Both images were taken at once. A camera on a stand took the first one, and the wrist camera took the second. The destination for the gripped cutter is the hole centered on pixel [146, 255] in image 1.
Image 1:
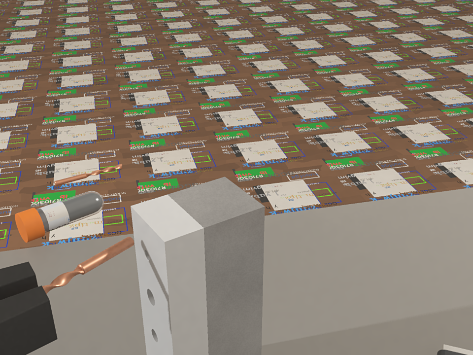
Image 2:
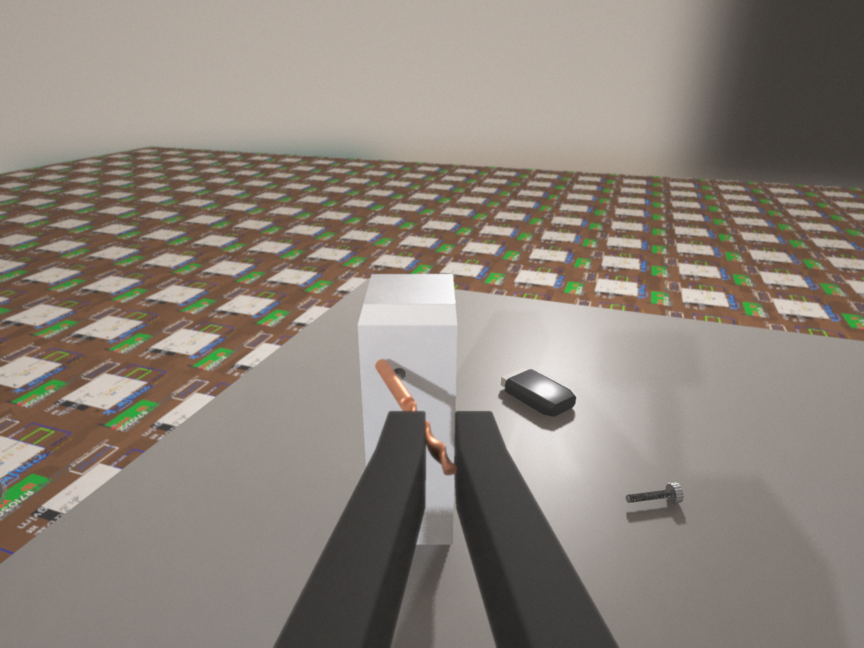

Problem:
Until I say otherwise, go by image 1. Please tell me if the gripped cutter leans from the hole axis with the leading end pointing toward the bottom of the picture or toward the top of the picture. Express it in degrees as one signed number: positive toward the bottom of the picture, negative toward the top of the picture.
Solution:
-9.5
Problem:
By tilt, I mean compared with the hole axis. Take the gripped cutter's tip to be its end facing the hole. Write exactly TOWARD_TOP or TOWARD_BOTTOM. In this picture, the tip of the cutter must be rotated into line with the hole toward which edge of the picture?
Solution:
TOWARD_BOTTOM
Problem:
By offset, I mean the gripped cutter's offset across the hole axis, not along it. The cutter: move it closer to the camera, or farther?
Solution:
Closer
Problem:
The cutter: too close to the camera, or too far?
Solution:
Too far
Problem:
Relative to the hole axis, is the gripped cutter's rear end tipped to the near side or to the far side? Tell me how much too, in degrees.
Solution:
Near side, 18.4°
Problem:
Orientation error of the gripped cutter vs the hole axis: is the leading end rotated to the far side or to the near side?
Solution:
Far side
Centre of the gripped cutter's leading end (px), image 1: (131, 240)
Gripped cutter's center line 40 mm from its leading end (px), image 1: (56, 283)
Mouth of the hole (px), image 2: (399, 374)
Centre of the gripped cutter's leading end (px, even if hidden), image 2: (381, 364)
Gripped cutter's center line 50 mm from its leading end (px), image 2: (433, 442)
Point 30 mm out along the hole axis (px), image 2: (393, 424)
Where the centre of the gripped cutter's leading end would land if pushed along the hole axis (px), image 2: (382, 358)
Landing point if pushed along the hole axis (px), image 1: (140, 237)
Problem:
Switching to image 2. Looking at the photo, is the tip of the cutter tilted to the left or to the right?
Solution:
To the left.
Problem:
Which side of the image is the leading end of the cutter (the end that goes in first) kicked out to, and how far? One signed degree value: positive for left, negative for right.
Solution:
19.6°
